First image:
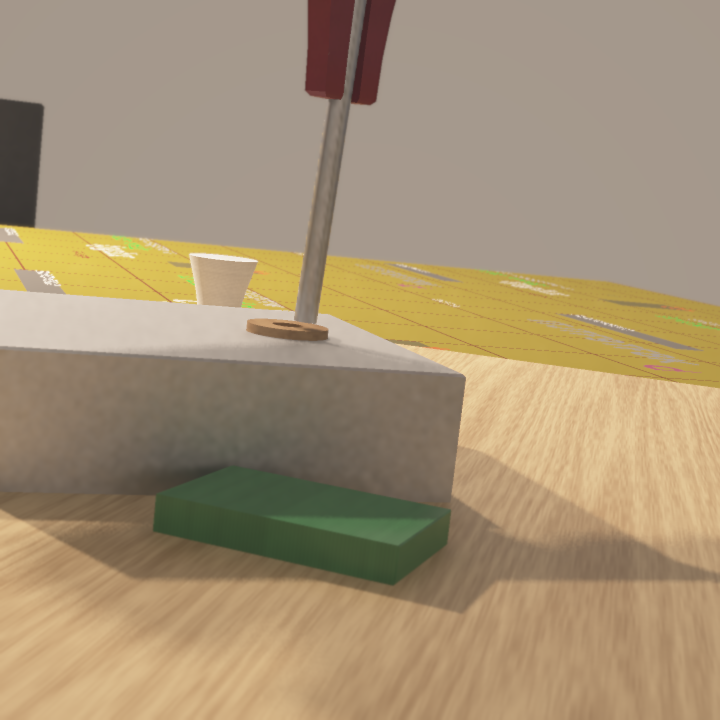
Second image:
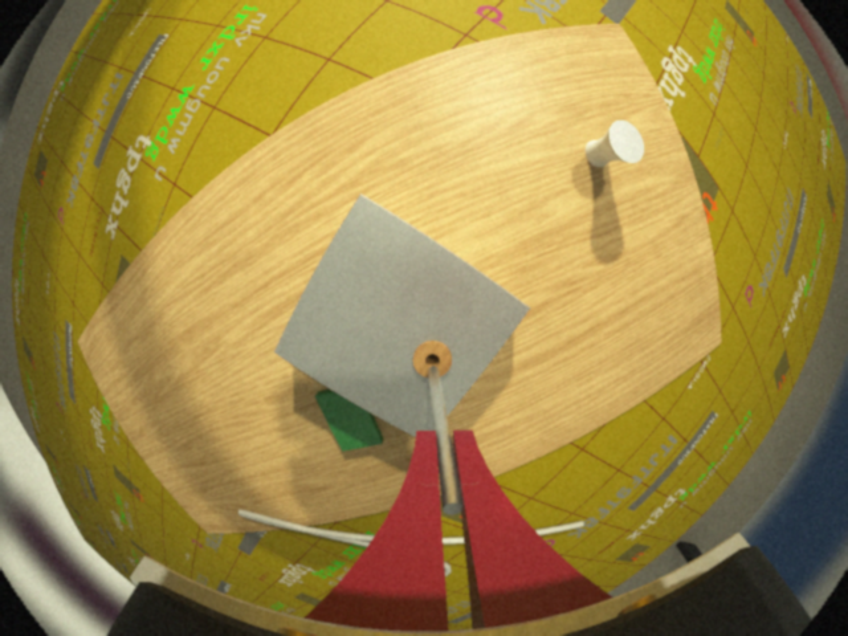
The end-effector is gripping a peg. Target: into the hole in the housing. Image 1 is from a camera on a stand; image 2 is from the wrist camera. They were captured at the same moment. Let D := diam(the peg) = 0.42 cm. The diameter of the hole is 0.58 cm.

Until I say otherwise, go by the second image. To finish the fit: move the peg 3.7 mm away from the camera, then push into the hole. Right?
No. That move goes the wrong way. Move the peg 3.7 mm toward the camera. Then push it straight in.
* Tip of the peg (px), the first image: (305, 321)
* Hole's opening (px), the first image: (287, 324)
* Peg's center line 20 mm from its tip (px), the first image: (322, 212)
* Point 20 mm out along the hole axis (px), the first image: (299, 216)
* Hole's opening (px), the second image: (432, 360)
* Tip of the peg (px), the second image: (433, 370)
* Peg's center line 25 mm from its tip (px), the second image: (438, 406)
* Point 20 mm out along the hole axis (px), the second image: (434, 384)
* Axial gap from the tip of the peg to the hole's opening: 1.2 mm
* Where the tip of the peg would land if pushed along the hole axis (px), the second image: (433, 369)
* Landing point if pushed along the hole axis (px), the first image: (304, 328)
